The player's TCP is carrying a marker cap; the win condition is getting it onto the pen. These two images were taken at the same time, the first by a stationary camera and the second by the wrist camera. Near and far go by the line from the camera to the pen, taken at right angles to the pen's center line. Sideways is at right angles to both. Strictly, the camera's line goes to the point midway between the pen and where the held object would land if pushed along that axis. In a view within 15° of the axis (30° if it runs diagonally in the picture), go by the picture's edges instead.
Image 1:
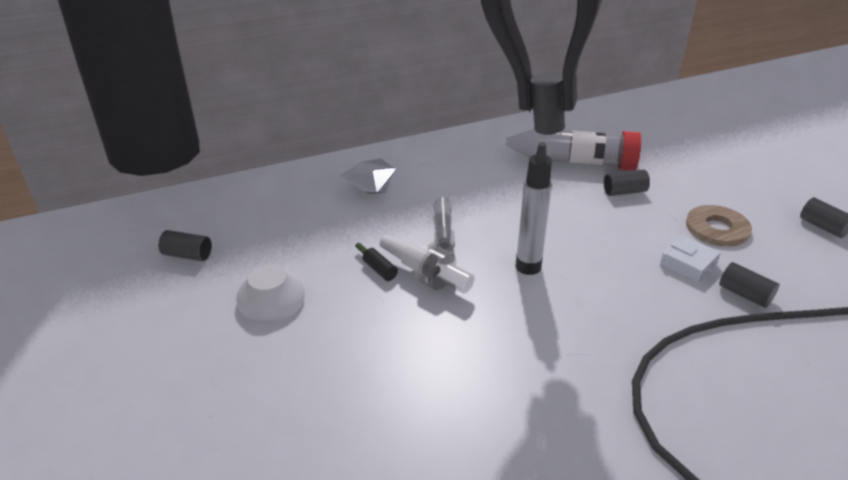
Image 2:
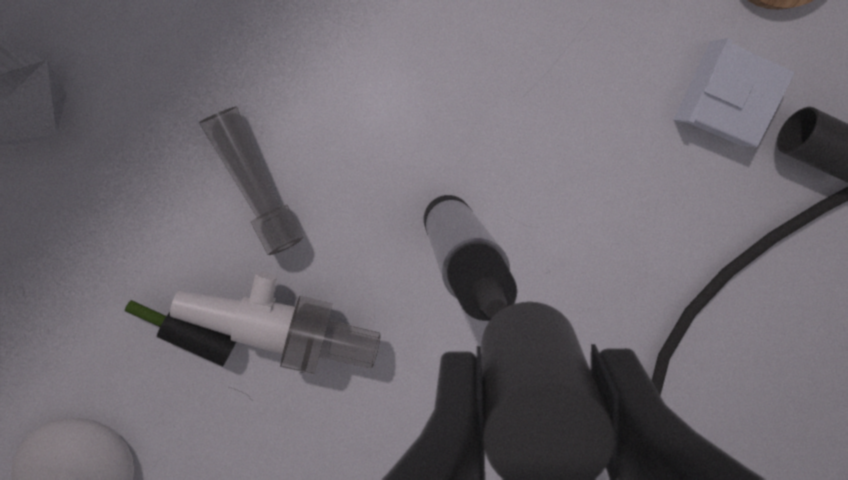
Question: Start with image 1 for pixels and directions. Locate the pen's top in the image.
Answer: (542, 143)

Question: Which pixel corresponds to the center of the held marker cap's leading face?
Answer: (549, 127)

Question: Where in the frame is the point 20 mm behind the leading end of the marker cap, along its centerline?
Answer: (547, 96)

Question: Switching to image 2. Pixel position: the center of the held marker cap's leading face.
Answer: (528, 345)

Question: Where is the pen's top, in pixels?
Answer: (496, 309)

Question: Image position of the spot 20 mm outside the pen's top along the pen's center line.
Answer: (518, 348)

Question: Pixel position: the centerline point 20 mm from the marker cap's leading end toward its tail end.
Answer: (539, 399)

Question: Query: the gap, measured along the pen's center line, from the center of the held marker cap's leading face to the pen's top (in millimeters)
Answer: 13 mm

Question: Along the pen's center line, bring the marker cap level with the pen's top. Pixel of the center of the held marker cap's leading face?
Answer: (514, 320)

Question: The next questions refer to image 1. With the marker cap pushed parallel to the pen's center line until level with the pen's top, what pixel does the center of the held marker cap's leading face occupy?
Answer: (547, 147)

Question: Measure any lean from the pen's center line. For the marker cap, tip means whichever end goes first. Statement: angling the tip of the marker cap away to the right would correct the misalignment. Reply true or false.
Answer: false

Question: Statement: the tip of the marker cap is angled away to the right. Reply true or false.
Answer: true

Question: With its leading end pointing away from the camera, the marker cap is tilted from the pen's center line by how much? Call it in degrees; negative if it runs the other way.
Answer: 0

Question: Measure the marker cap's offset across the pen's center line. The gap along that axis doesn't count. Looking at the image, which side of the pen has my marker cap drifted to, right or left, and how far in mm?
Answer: Right, 3 mm

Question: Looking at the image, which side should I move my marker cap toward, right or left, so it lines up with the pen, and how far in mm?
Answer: Left, 3 mm

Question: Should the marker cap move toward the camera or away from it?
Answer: away

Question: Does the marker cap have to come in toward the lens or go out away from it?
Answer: out

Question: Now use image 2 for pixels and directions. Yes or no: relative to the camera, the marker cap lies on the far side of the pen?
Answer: Yes
